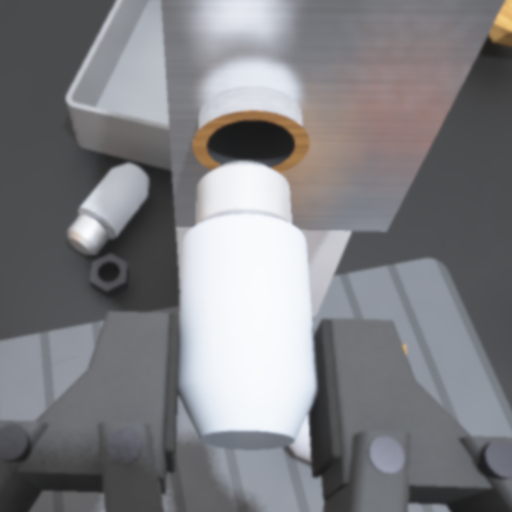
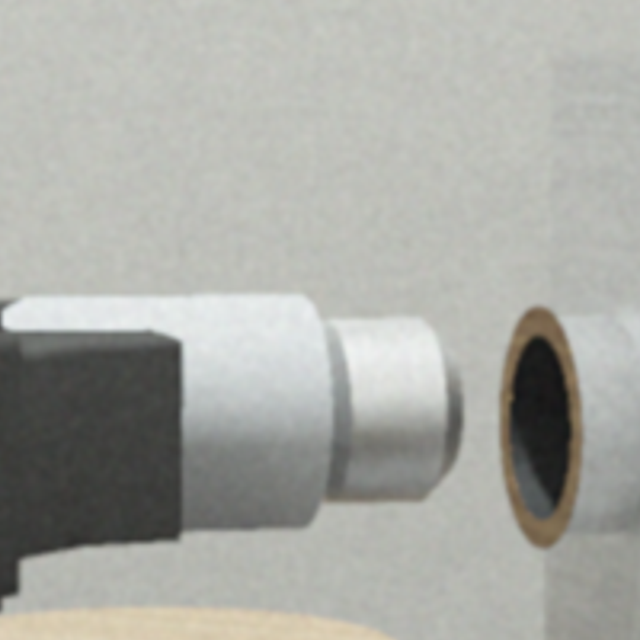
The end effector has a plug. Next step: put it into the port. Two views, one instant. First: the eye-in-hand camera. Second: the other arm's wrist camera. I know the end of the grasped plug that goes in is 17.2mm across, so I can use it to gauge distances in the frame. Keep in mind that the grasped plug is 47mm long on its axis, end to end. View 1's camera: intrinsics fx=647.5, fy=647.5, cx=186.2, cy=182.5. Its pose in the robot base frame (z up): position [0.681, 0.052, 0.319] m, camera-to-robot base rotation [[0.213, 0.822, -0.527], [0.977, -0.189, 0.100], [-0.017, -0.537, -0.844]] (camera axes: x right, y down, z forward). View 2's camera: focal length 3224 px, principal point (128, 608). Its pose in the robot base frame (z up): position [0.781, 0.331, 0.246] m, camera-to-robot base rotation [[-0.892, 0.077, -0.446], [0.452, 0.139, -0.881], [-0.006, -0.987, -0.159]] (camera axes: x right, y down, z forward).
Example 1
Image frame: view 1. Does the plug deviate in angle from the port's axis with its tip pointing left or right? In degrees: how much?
0 degrees
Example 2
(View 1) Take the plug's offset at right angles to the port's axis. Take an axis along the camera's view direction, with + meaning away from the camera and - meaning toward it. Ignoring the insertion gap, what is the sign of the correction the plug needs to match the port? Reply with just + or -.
+
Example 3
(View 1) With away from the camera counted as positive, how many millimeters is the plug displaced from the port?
-1.8 mm
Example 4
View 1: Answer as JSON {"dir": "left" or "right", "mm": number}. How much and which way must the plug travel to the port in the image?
{"dir": "right", "mm": 1.7}
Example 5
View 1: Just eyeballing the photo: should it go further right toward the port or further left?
It should go further right.
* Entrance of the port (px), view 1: (250, 146)
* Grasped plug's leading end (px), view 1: (242, 179)
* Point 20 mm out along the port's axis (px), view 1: (253, 236)
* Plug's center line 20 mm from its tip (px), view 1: (244, 277)
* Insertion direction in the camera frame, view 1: [0.03, -0.84, 0.54]
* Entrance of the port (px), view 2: (539, 427)
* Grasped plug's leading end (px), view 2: (443, 410)
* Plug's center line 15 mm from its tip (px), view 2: (289, 412)
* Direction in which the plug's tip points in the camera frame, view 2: [0.98, -0.03, 0.22]
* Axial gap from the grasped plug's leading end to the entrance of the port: 8.9 mm
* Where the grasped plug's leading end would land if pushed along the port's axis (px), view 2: (533, 407)
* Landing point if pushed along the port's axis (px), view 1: (241, 141)
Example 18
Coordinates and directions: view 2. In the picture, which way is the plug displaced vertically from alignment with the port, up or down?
Up
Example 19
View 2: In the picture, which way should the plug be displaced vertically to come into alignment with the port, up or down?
Down
